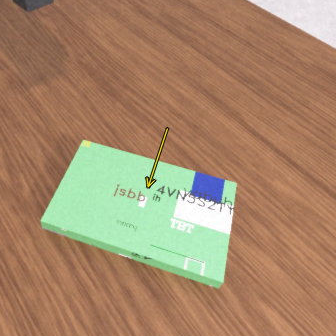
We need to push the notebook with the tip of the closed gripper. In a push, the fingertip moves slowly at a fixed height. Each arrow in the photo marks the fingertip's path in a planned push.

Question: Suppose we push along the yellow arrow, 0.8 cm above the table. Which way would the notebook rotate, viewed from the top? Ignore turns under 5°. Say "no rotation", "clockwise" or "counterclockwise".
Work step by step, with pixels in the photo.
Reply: The push goes from (167, 128) to (148, 186).
In the photo, it goes mostly down.
The center of mass is at (142, 204).
The push's line passes through the center of mass.
Pushing down, through the center of mass, slides it with almost no turn.
Answer: no rotation
